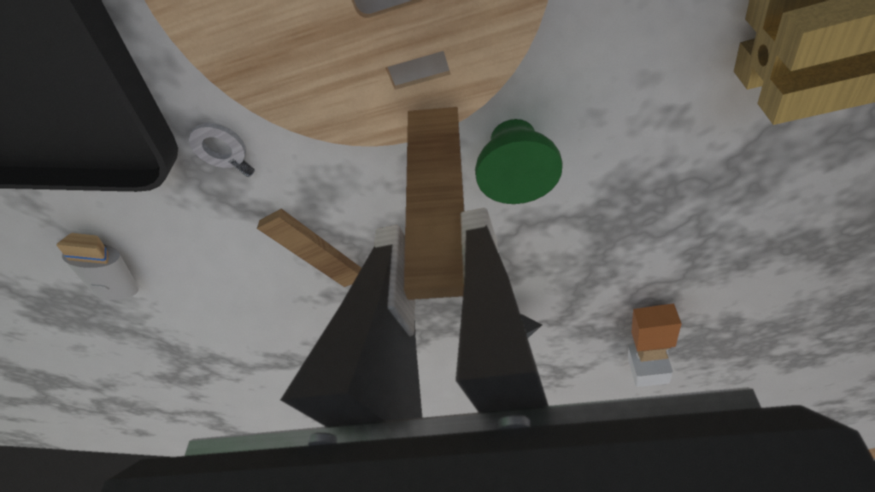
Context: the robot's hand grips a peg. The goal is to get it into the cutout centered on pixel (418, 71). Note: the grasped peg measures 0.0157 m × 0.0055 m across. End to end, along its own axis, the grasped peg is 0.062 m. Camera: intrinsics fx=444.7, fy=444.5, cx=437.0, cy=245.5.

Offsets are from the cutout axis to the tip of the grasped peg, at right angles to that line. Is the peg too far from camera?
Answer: Yes
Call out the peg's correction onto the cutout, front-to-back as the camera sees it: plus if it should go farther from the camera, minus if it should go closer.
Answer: -13.6 mm
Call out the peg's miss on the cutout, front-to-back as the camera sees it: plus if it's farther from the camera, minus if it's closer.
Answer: +13.6 mm
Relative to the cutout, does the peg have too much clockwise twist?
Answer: Yes.
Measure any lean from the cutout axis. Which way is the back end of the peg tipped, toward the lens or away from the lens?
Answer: Away from the lens
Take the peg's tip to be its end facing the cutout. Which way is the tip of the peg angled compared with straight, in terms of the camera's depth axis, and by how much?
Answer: Toward the camera, 6°
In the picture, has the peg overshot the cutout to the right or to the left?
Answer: It has overshot to the right.
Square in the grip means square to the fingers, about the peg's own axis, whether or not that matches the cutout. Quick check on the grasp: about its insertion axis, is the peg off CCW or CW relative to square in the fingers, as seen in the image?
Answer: CW
